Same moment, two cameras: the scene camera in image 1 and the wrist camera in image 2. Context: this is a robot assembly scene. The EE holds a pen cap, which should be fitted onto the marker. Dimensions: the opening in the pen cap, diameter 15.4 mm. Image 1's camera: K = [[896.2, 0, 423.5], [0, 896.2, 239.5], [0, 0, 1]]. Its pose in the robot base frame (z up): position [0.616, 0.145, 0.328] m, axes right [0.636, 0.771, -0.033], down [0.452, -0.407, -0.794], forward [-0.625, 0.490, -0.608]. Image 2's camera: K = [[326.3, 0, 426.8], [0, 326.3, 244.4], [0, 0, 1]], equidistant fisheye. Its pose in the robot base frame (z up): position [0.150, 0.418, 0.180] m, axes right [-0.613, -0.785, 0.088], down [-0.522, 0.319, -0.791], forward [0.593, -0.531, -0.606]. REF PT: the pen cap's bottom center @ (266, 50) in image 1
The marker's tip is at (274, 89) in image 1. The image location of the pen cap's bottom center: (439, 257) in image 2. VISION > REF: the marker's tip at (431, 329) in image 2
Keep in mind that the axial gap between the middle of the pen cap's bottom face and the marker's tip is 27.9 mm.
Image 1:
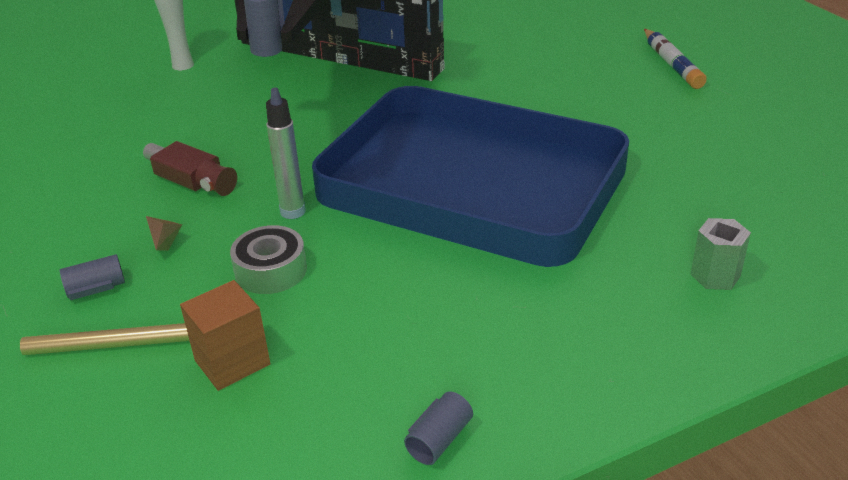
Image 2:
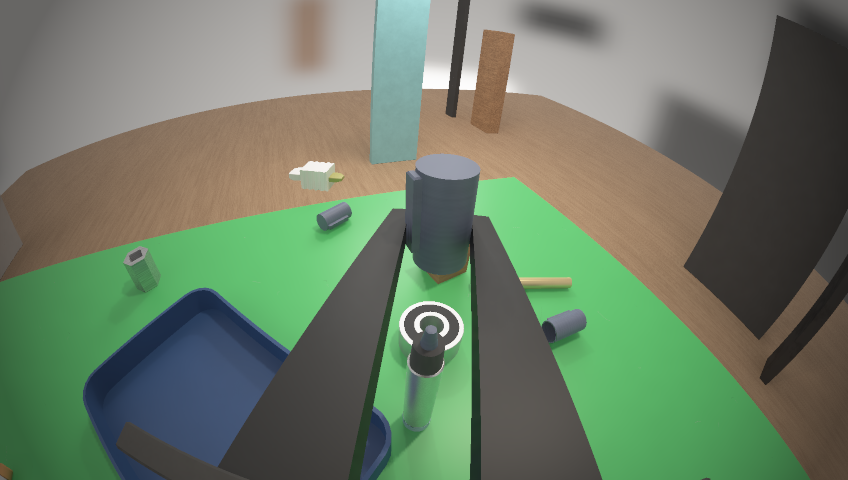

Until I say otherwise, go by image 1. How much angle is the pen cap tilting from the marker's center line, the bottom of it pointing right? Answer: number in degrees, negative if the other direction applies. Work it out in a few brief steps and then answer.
Bottom at (266, 50)
20 mm back along its center line: (262, 15)
If it were straight, that would be at (261, 15)
The difference has a component of 1.4 px right
At about 1.89 px/mm, that's 1.4 / 1.89 = 0.7 mm
Its top leans asin(0.7 / 20) = 2° that way, so its bottom points left
Answer: -2
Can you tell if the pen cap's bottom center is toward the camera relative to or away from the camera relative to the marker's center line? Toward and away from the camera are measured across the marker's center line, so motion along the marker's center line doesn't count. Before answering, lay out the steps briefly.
Image 1: bottom at (266, 50), marker at (274, 89)
Image 2: bottom at (439, 257), marker at (431, 329)
Let g be the gap along the axis, d the offset away from image 1's camera, and s the offset to the right in image 1
s ≈ -1.3 mm
In image 1 it looks 21.5 mm out along the axis: 0.89 g + 0.46 d = 21.5
In image 2 it looks 23.0 mm out along the axis: 0.62 g - 0.75 d - 0.24 s = 23.0
Solving: g = 27.9 mm, d = -7.2 mm
Answer: toward
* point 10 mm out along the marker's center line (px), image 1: (272, 73)
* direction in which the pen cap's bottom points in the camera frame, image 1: [0.00, 0.79, 0.61]
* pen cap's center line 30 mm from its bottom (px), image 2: (447, 170)
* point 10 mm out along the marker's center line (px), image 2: (434, 311)
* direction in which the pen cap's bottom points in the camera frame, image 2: [-0.05, 0.79, 0.61]
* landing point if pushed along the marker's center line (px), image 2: (431, 314)
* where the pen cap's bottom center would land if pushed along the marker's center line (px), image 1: (273, 95)
